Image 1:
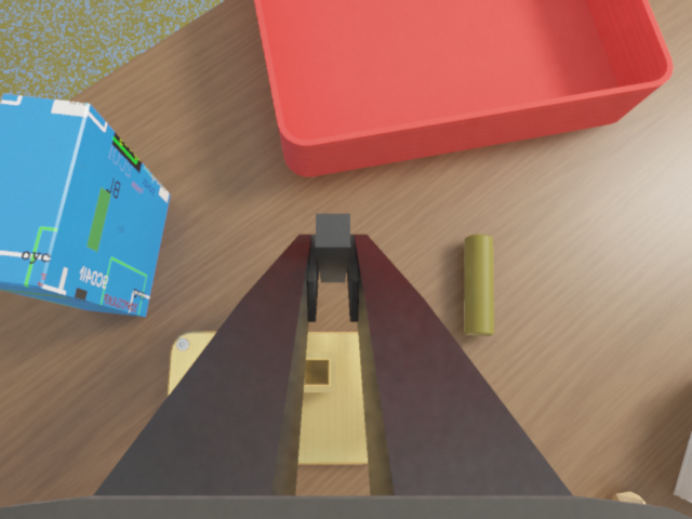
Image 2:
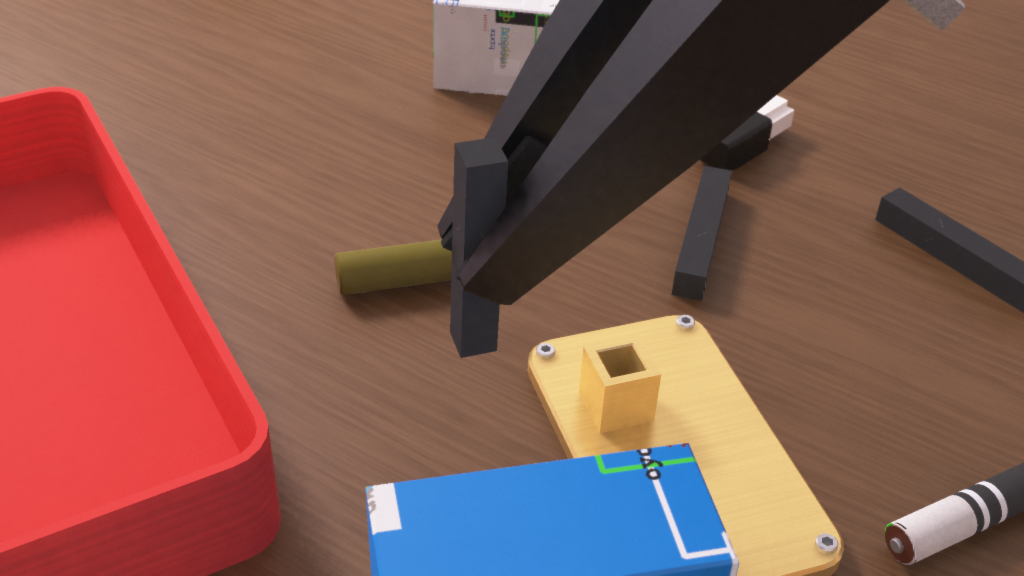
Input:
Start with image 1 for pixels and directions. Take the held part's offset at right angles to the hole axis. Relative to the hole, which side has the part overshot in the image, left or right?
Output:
Right
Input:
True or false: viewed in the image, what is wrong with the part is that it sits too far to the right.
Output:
True
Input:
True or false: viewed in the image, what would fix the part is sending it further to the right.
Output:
False
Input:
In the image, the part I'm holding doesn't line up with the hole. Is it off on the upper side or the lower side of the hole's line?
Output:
upper
